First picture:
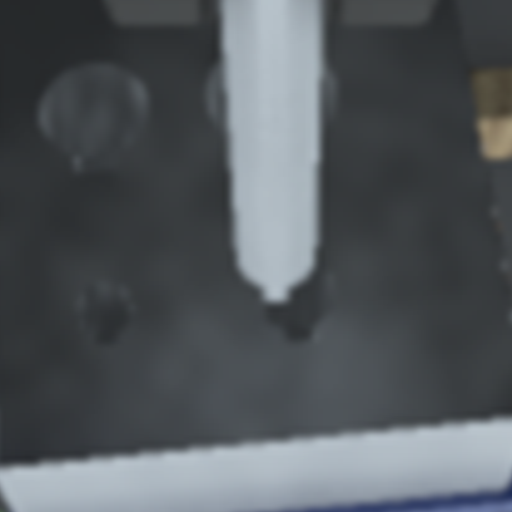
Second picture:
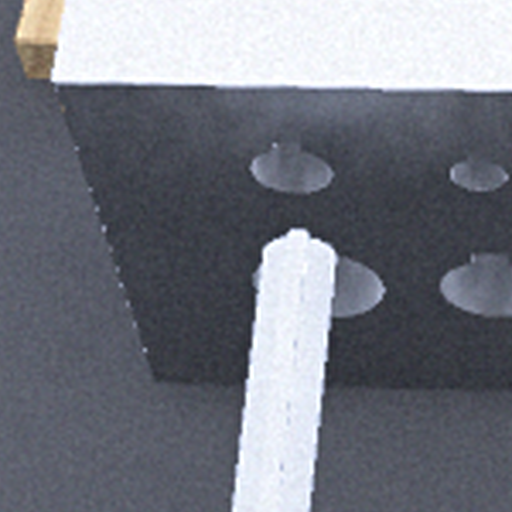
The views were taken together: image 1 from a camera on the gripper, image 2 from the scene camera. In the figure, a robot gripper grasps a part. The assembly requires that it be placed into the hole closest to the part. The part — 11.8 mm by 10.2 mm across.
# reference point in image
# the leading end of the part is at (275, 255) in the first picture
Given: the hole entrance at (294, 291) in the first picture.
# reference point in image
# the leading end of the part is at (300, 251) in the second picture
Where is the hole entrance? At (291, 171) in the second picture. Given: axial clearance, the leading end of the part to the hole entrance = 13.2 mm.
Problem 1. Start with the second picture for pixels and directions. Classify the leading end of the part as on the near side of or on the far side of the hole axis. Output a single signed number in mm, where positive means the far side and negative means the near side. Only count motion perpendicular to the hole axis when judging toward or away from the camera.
-0.5
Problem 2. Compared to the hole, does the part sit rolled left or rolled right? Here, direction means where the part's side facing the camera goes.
right
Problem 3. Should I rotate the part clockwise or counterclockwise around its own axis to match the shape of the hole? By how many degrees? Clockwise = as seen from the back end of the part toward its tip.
counterclockwise, 6 degrees
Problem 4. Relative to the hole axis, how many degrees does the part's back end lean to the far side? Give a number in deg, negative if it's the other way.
2
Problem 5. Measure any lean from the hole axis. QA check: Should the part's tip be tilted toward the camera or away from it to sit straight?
The tip should be tilted 2° away from the camera.
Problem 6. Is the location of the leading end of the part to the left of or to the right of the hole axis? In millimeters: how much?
right, 2.6 mm
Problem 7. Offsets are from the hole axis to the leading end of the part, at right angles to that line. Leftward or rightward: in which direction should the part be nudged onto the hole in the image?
Leftward
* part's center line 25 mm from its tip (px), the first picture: (274, 165)
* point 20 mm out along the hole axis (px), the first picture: (296, 233)
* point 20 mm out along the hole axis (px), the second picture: (276, 292)
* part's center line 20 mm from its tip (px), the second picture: (285, 380)
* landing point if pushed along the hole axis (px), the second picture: (310, 171)
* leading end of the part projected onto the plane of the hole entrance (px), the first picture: (276, 293)
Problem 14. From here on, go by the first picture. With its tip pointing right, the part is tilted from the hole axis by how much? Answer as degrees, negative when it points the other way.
0
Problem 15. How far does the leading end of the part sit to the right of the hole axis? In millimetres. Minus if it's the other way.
-2.6
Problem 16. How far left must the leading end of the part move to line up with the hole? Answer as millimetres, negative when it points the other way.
-2.6
